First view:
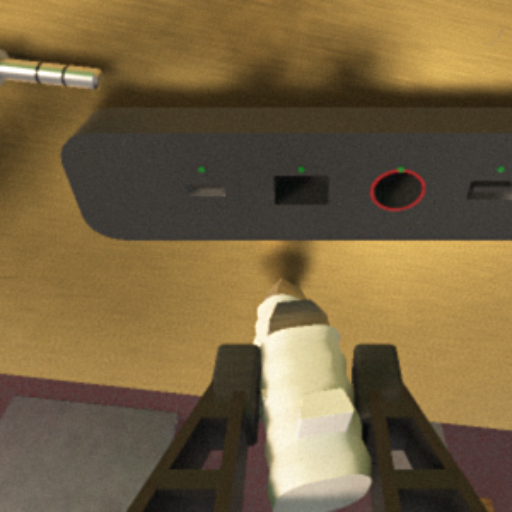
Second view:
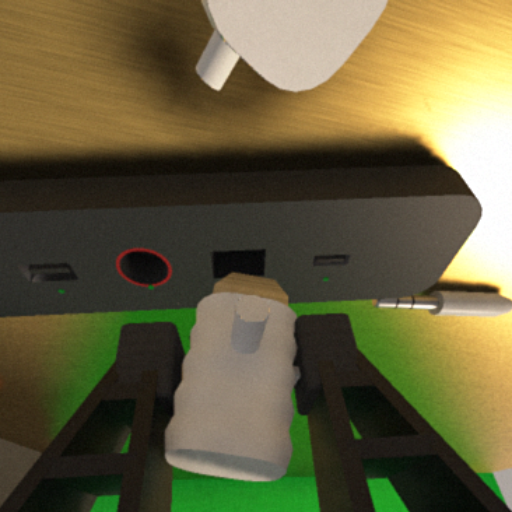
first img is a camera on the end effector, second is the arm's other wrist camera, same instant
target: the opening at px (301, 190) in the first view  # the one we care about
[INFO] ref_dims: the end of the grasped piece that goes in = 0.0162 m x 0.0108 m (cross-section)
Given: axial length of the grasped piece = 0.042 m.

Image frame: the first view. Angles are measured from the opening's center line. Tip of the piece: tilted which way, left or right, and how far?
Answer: 10° to the left
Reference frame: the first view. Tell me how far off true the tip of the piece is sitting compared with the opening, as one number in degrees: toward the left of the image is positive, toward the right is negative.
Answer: 10°
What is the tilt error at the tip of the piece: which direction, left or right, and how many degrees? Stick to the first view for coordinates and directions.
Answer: Left, 10°
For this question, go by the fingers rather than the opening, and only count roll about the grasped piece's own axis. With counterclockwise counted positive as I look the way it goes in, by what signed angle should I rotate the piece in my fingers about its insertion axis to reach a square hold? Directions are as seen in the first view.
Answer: 7°
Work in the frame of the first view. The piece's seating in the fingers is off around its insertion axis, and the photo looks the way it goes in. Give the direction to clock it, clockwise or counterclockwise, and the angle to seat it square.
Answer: counterclockwise, 7°
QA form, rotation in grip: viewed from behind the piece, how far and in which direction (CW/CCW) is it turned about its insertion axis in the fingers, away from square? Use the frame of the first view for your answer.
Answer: 7° CW
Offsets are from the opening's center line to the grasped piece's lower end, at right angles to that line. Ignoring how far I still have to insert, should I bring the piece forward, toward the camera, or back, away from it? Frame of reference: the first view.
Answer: I should bring it forward.
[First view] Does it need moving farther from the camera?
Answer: No.
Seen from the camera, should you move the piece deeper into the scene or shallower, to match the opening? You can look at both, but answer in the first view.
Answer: Shallower
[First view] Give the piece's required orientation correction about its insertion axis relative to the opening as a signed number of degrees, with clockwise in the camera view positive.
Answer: -7°
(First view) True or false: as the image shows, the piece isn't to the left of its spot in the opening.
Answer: False
